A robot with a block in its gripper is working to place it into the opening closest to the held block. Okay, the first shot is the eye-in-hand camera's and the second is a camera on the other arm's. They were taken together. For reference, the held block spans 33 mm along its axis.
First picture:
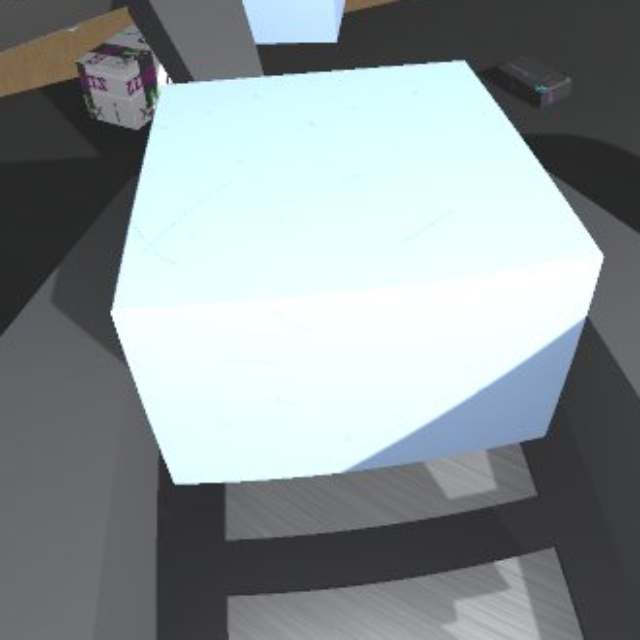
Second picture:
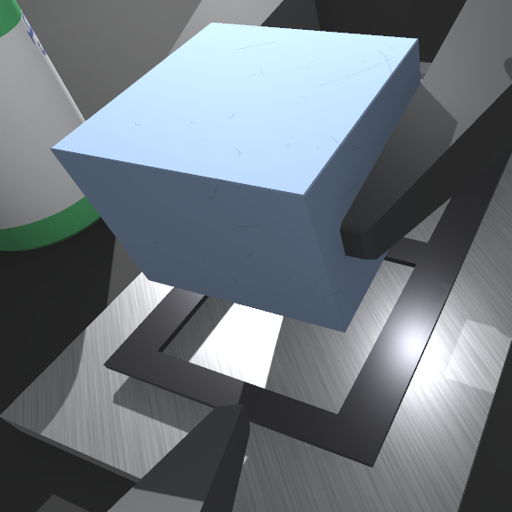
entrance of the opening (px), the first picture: (364, 400)
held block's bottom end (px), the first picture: (340, 336)
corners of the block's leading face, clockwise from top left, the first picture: (189, 248), (452, 223), (544, 437), (174, 484)
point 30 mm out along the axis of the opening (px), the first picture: (361, 291)
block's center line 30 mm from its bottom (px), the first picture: (336, 173)
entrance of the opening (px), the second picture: (294, 304)
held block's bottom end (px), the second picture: (294, 228)
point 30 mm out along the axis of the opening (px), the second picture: (266, 216)
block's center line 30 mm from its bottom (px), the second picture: (252, 104)
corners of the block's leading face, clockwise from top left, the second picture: (259, 154), (425, 181), (345, 333), (148, 280)
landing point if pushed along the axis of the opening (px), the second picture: (313, 298)
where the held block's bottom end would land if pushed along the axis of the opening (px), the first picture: (346, 419)

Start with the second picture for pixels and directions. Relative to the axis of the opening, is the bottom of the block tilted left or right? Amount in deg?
right, 3°

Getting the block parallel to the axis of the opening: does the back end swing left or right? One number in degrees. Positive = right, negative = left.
3

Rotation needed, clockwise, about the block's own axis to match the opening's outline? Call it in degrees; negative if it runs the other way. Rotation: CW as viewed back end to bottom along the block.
1

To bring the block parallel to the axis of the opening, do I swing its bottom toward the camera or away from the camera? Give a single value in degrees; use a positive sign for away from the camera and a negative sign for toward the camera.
-1

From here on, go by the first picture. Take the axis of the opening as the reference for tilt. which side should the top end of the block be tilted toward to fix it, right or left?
left

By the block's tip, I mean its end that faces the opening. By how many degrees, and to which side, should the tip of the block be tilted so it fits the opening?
2° to the right
